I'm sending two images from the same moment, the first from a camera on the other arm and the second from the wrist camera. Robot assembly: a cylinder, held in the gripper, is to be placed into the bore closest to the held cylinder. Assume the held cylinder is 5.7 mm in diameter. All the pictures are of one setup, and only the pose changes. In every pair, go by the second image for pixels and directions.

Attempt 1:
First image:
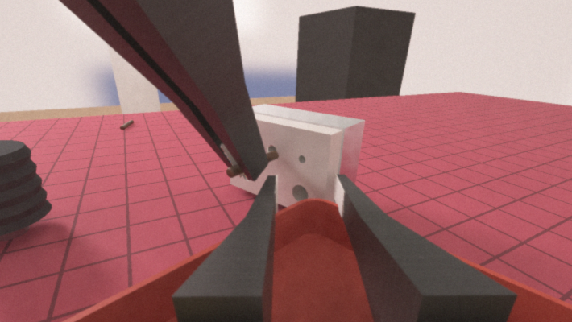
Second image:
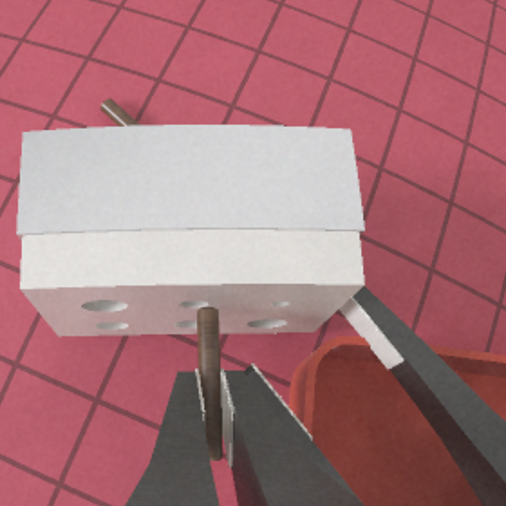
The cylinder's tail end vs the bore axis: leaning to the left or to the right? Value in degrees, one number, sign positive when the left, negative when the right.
0
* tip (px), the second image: (207, 309)
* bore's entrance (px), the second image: (193, 304)

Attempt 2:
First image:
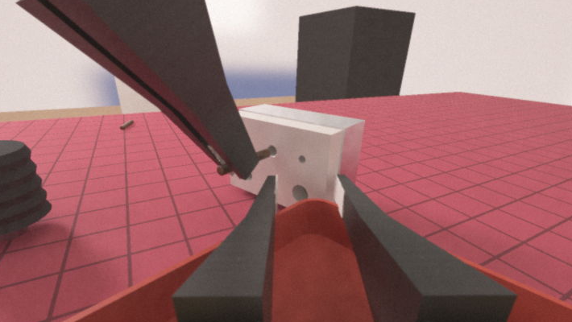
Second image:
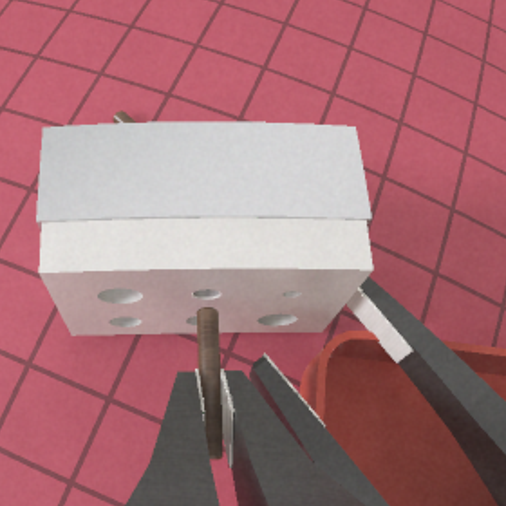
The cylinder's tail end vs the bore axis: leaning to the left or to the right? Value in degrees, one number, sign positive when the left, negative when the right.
0
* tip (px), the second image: (207, 309)
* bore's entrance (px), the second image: (206, 294)

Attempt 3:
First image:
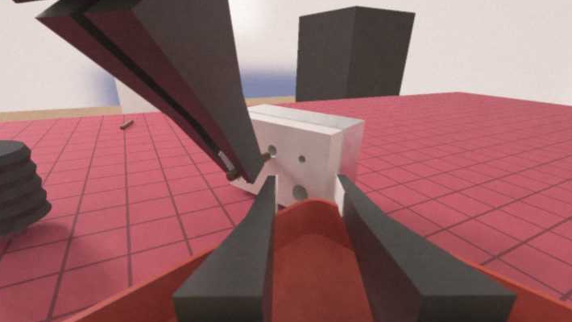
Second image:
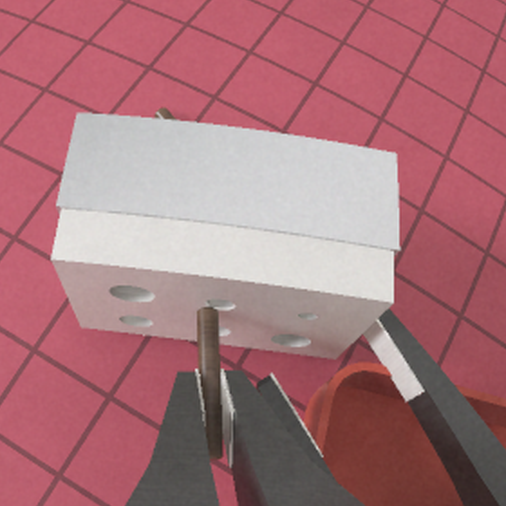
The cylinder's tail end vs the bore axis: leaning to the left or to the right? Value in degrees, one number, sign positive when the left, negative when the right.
-8
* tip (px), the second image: (207, 309)
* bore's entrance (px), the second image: (220, 304)
